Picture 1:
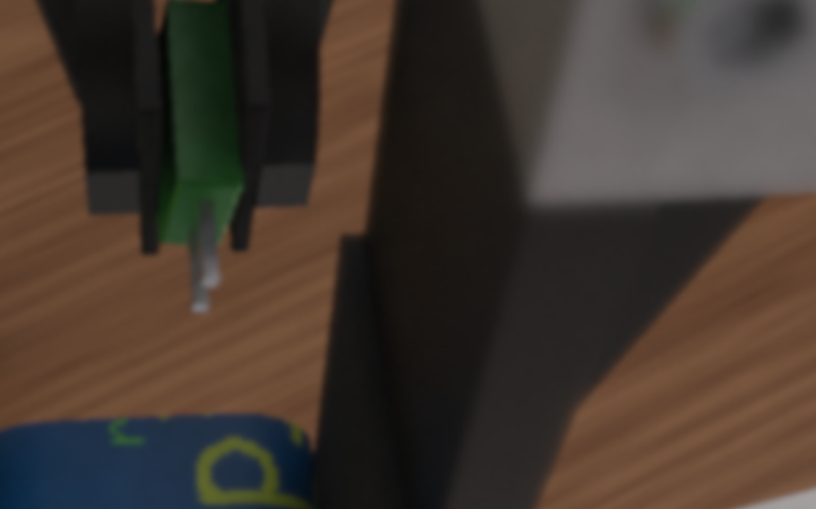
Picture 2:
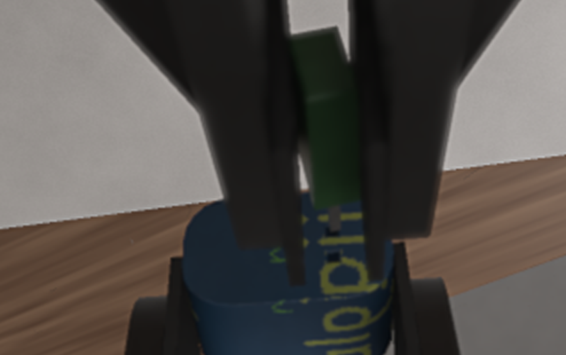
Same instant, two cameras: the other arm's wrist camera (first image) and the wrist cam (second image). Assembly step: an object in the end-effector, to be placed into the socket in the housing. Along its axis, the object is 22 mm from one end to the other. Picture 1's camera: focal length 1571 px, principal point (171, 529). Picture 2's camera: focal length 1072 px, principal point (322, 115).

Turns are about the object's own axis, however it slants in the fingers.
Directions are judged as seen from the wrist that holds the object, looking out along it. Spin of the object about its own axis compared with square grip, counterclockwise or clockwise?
Counterclockwise
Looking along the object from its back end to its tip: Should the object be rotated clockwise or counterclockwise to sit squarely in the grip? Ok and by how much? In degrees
Clockwise, 10°
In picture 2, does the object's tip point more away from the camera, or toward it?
Away
